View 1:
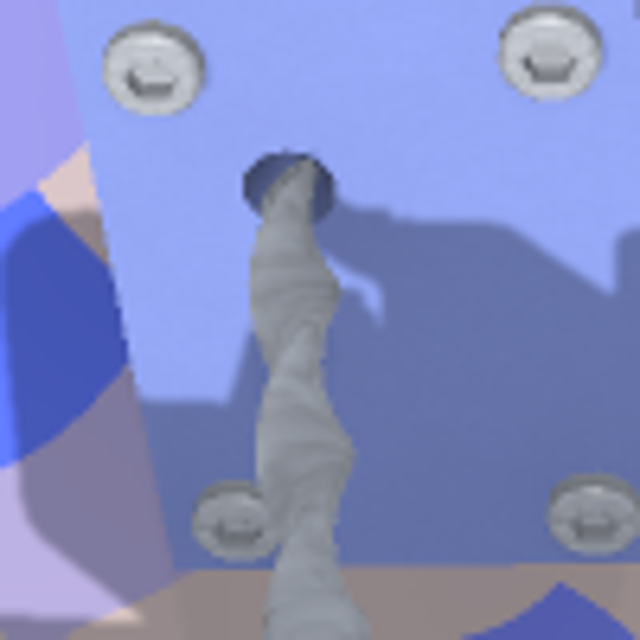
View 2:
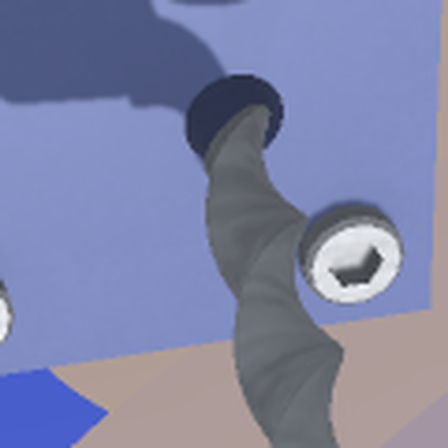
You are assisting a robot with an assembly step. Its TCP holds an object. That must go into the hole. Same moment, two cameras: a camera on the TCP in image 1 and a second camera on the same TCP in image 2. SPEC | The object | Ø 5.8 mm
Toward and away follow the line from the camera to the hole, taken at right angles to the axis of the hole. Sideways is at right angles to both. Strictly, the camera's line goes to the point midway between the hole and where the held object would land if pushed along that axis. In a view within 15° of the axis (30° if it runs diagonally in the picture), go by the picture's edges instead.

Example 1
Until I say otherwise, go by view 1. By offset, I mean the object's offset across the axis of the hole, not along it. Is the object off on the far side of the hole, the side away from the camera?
No

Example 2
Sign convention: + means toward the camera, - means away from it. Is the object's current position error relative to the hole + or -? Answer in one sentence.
The error is +.

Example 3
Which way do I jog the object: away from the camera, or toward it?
away

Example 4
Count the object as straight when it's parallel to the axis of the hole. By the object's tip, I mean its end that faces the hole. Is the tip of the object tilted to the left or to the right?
The tip is tilted to the left.
